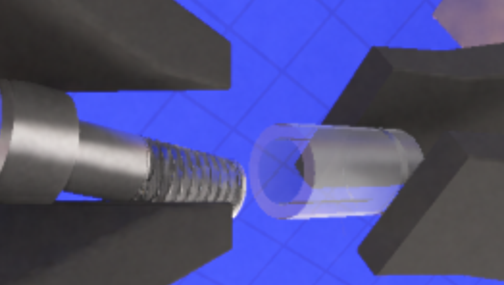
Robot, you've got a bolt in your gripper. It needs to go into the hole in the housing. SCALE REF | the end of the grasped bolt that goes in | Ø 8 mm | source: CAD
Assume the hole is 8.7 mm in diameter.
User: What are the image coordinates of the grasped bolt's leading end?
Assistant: (227,191)
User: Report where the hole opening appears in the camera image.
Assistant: (280,171)
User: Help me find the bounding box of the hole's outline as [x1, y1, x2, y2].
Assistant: [258, 137, 304, 204]
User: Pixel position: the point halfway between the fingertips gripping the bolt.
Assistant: (128,146)
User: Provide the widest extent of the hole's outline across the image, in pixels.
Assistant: 67 px
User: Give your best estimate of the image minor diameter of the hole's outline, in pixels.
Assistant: 46 px
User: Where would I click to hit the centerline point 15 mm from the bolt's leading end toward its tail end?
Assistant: (116,165)
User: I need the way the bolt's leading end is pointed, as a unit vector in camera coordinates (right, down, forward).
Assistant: [0.67, 0.16, 0.72]
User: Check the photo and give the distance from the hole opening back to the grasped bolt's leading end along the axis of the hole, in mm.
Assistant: 10.3 mm
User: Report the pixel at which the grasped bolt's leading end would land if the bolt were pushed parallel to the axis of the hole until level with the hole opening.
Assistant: (290,190)
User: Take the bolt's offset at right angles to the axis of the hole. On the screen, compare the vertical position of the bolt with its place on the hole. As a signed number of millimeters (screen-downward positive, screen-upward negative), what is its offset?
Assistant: +2.5 mm
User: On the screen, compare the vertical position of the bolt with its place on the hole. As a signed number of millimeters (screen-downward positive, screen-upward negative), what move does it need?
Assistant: -2.5 mm
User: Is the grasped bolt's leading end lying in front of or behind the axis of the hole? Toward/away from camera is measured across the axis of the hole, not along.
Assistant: in front
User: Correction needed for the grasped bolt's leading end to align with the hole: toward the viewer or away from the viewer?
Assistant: away
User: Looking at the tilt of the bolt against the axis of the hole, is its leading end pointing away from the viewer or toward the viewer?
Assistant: toward
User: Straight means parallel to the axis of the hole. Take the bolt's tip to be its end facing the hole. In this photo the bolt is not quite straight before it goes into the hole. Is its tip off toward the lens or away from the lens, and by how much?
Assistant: Toward the lens, 3°
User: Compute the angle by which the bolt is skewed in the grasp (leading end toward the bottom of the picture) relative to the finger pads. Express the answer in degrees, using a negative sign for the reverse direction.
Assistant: 12
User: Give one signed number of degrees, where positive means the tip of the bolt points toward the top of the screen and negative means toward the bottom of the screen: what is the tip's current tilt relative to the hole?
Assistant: -12
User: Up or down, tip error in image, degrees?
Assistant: Down 12°
